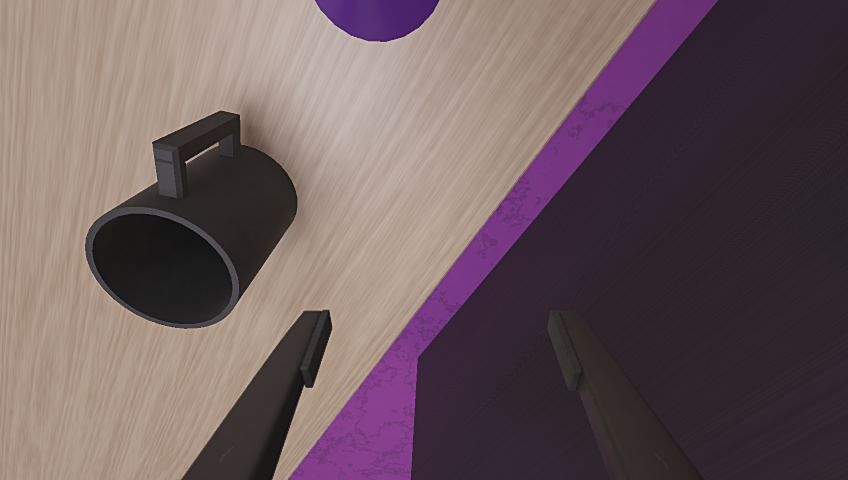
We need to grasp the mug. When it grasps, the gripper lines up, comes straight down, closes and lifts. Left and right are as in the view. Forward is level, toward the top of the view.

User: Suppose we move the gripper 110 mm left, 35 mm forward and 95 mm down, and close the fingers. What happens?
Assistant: It slips out as the fingers close.

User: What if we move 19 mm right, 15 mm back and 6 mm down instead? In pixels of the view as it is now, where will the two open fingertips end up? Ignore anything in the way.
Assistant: [391, 339] and [590, 340]

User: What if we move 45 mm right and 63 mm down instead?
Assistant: [455, 229] and [610, 228]

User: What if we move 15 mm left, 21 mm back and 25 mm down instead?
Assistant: [315, 316] and [489, 316]

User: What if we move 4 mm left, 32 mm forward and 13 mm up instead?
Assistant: [290, 262] and [563, 261]

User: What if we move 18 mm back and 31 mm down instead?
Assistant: [353, 300] and [523, 301]

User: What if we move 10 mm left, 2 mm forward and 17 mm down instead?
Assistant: [315, 283] and [511, 283]

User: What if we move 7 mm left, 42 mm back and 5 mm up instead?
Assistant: [324, 409] and [516, 412]

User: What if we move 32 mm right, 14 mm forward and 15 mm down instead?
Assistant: [427, 260] and [637, 260]
